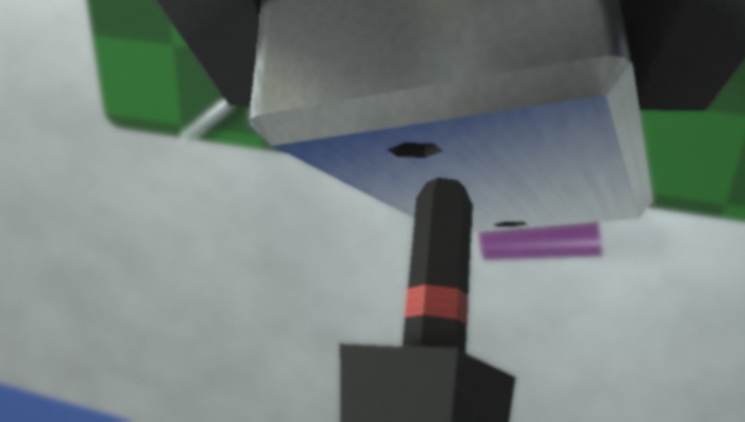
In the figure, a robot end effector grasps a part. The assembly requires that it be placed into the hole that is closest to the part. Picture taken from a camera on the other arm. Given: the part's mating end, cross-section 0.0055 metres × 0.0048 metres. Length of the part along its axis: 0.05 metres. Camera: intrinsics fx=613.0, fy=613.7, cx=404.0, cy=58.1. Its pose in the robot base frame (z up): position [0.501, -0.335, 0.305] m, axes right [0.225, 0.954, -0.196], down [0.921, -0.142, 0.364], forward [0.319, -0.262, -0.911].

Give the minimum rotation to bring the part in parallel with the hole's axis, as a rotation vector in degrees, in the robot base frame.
[-3, 8, 3]

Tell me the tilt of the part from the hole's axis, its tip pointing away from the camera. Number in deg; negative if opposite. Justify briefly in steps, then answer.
Tip at (445, 184)
10 mm back along its center line: (438, 292)
If it were straight, that would be at (450, 295)
The difference has a component of 1.3 px toward the camera
At about 1.05 px/mm, that's 1.3 / 1.05 = 1.2 mm
Its rear end leans asin(1.2 / 10) = 7° that way, so its tip points away from the camera
Final answer: +7

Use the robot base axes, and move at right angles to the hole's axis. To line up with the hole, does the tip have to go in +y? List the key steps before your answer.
Move right ≈ -2.9 mm, along [0.18, 0.97, -0.18]
Move away from the camera ≈ 1.9 mm, along [0.70, -0.25, -0.67]
y: -2.9 × 0.97 + 1.9 × -0.25 = -3.3 mm
Final answer: no

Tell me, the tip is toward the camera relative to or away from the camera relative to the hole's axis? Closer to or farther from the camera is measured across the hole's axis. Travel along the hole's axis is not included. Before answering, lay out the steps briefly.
Tip at (445, 184), hole at (415, 150)
Gap along the axis ≈ 4.1 mm
Pushed straight in, it lands at (443, 143)
Its miss has a component of 5.8 px toward the camera
Scale that way ≈ 3.04 px/mm
Offset = 5.8 / 3.04 = 1.9 mm
Final answer: toward

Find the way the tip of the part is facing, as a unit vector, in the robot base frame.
[-0.58, 0.08, -0.81]

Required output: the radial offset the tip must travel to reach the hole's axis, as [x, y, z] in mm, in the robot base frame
[0.8, -3.3, -0.8]

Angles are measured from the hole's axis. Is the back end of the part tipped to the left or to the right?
left

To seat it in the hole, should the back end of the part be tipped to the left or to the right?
right

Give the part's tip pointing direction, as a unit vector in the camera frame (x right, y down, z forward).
[0.10, -0.84, 0.54]

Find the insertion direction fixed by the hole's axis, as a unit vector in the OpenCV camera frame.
[-0.02, -0.90, 0.44]
